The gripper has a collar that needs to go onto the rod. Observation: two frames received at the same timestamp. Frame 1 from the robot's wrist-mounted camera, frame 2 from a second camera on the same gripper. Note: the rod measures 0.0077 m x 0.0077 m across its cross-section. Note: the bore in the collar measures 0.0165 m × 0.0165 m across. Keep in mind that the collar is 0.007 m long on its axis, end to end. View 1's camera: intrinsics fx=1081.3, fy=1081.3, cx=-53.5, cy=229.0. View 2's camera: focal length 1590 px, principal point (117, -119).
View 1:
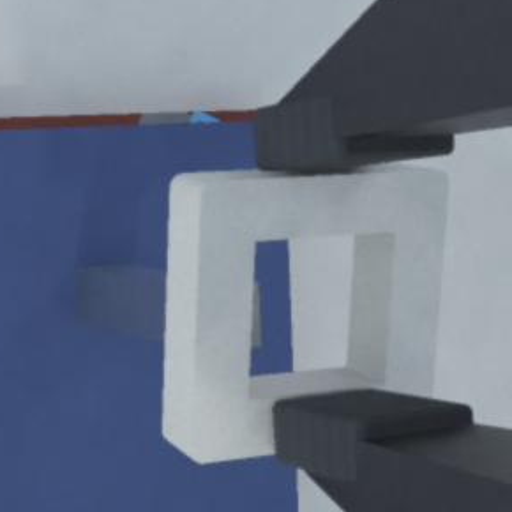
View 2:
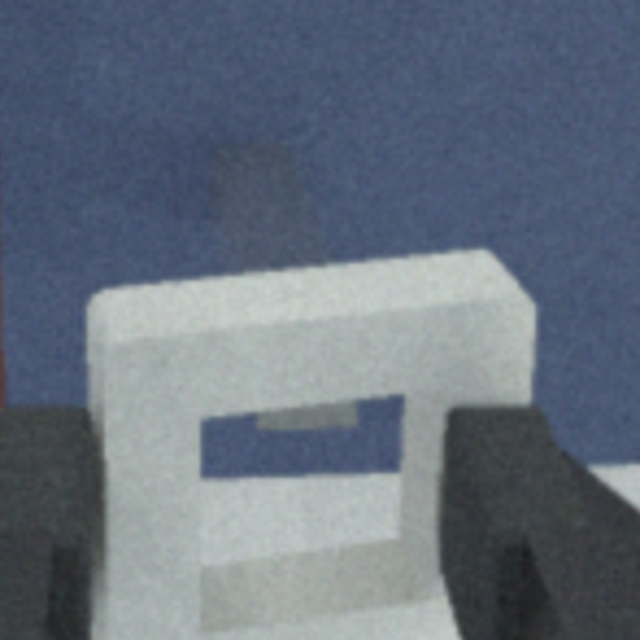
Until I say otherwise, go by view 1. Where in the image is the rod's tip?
(231, 316)
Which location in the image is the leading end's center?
(285, 300)
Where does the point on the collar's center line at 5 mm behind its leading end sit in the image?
(313, 311)
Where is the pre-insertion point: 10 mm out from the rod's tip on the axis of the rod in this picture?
(281, 325)
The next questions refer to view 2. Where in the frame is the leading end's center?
(291, 453)
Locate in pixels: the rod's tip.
(307, 384)
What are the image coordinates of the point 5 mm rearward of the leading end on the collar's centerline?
(313, 498)
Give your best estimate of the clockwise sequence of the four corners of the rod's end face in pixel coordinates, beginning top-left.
(257, 340), (358, 336), (355, 427), (256, 430)
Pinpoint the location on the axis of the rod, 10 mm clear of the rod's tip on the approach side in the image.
(329, 462)
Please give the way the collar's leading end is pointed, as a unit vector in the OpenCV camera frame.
[-0.19, -0.26, 0.95]
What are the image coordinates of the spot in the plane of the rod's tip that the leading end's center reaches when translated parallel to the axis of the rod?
(272, 376)
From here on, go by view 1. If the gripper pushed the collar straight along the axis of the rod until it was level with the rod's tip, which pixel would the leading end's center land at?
(235, 293)
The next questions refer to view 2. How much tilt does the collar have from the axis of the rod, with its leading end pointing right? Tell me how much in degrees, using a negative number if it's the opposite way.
-8
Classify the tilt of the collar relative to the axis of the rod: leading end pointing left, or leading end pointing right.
left
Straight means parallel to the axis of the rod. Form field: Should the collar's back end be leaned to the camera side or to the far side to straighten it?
The back end should be leaned 3° to the camera side.
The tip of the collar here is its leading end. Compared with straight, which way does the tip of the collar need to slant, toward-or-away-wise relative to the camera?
Away from the camera
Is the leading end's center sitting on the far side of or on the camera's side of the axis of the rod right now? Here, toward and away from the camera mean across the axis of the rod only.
camera's side
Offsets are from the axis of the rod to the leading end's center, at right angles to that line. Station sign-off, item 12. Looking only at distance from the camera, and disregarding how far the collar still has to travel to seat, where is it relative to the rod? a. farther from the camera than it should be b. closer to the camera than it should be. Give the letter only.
b
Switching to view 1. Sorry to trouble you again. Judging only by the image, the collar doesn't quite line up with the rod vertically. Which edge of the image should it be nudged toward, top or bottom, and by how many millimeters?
Bottom, 3 mm
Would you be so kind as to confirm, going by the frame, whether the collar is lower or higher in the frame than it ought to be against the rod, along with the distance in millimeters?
Higher, 3 mm
